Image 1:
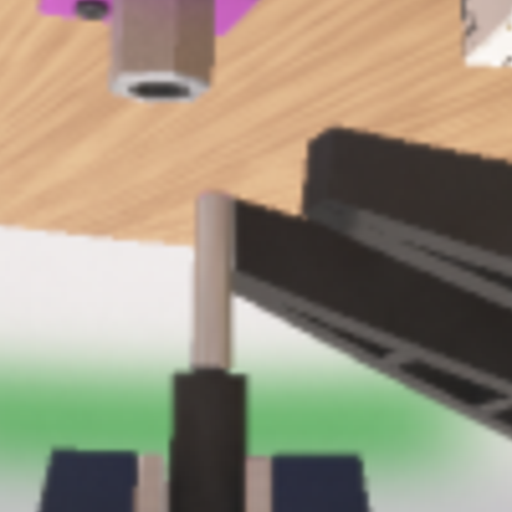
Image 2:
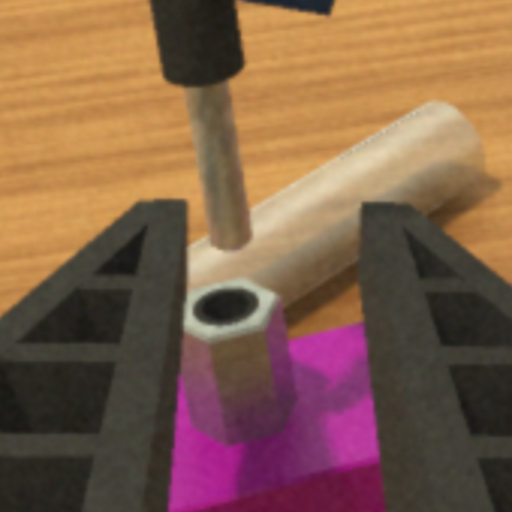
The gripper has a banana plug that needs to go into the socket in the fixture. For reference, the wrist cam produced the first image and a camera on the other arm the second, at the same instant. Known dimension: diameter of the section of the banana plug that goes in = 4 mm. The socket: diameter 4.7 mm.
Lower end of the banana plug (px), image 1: x=215, y=193
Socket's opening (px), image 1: x=160, y=90
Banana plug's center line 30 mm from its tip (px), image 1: x=207, y=497
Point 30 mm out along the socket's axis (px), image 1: x=153, y=389
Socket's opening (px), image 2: x=225, y=306
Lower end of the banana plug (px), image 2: x=232, y=243
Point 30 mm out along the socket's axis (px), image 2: x=177, y=30
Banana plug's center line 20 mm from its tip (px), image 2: x=200, y=47
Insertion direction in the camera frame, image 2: [0.12, 0.86, 0.50]
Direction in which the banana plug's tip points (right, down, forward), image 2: [0.11, 0.87, 0.48]
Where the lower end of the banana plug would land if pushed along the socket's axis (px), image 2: x=248, y=335
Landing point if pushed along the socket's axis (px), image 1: x=216, y=93
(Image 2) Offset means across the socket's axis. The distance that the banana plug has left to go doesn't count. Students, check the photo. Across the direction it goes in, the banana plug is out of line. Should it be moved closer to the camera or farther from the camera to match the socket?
Farther
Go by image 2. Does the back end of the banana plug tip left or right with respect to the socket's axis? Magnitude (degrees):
0°
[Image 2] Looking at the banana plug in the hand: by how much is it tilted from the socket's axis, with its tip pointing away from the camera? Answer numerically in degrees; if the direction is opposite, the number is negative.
-1
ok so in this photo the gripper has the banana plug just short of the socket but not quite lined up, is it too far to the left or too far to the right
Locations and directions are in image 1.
too far to the right
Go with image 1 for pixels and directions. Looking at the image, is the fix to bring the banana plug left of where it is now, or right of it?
The fix is to bring it left.
